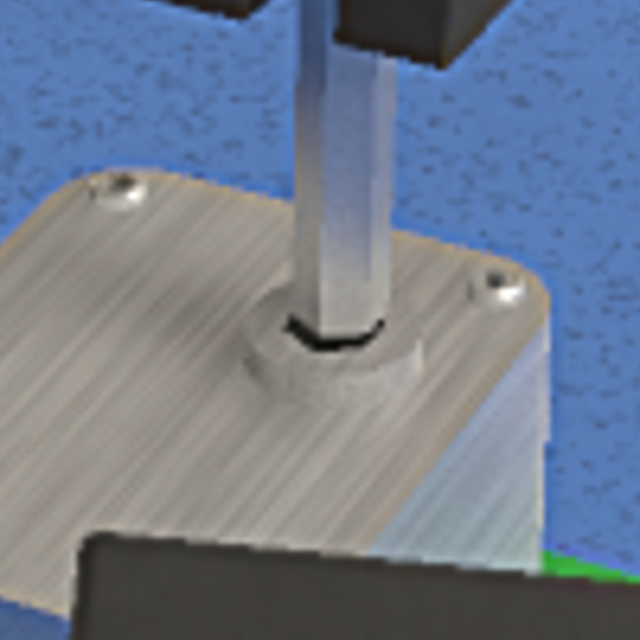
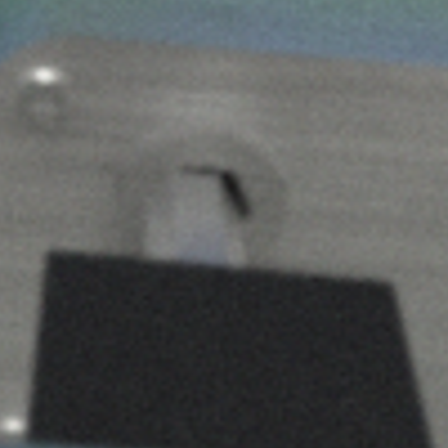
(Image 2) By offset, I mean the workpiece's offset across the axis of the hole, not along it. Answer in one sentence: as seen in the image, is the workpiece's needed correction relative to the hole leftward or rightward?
Its needed correction is rightward.
